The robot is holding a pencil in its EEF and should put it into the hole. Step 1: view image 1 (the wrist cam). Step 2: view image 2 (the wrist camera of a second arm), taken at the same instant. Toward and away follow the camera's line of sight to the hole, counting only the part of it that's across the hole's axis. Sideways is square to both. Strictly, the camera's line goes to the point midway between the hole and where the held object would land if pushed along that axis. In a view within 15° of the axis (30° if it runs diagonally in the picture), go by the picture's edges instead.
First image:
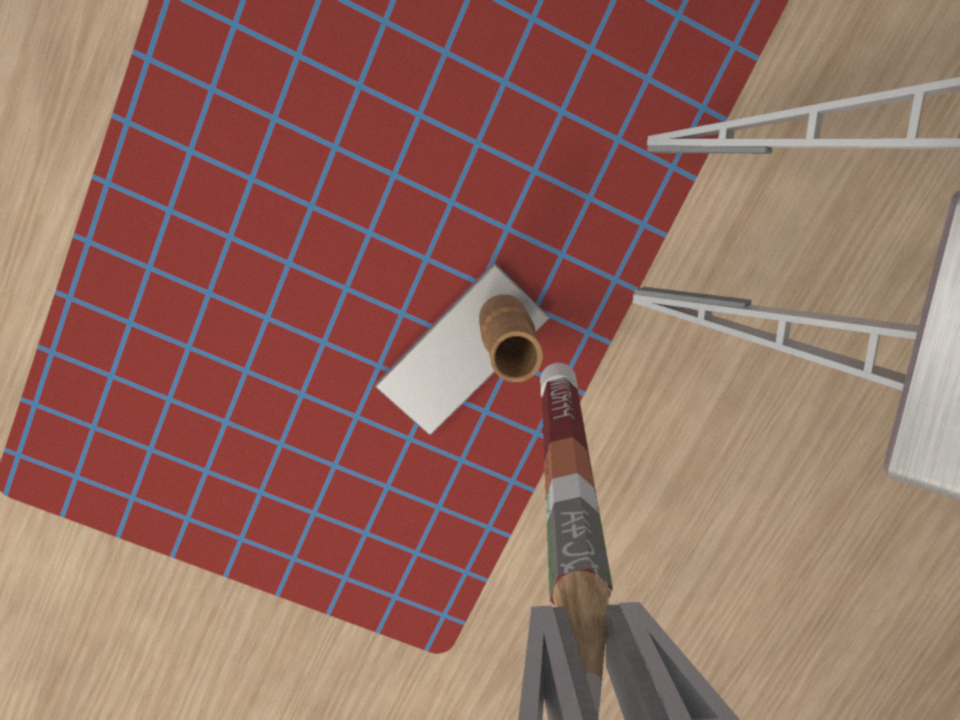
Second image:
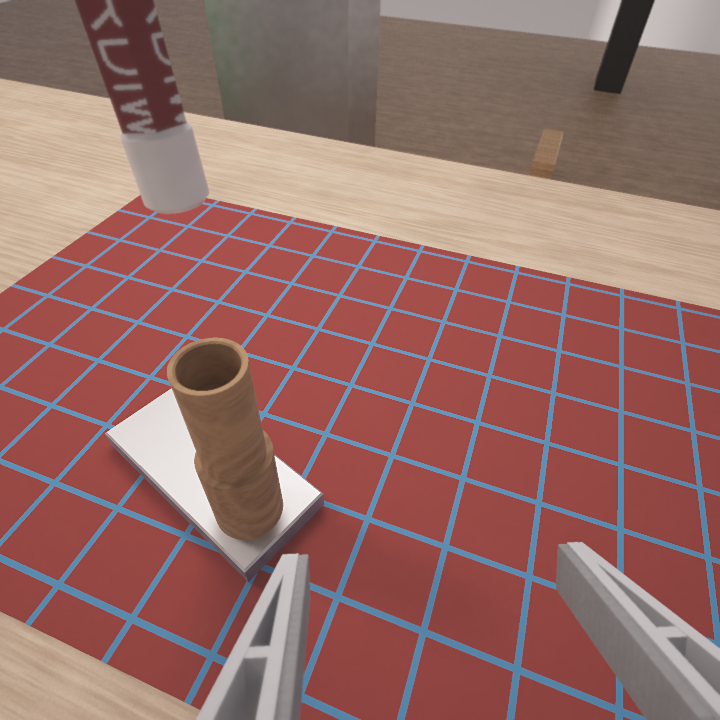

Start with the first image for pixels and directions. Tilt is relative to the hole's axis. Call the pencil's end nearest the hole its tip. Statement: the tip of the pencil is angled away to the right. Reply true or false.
true
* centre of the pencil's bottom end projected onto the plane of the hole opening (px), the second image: (228, 390)

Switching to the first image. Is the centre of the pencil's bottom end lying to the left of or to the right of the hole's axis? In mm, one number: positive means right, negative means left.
10
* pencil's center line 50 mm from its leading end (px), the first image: (566, 454)
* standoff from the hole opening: 48 mm
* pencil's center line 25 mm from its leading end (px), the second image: (122, 23)
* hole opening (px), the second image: (208, 364)
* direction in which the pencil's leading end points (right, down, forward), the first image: [0.06, -0.32, 0.95]

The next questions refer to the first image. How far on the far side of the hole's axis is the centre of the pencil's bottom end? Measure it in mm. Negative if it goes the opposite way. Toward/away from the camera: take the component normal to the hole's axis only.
-2
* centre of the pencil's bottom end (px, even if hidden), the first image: (558, 378)
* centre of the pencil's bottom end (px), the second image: (178, 202)
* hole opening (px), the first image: (516, 357)
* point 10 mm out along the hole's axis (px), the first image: (518, 364)
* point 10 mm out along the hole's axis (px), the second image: (199, 335)

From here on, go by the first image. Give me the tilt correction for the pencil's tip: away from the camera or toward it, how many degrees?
Away from the camera, 2°

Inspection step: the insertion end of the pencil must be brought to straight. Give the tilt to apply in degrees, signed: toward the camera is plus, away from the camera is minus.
-2°
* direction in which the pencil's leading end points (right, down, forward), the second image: [0.07, 0.76, 0.65]
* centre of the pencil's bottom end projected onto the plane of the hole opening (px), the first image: (539, 341)
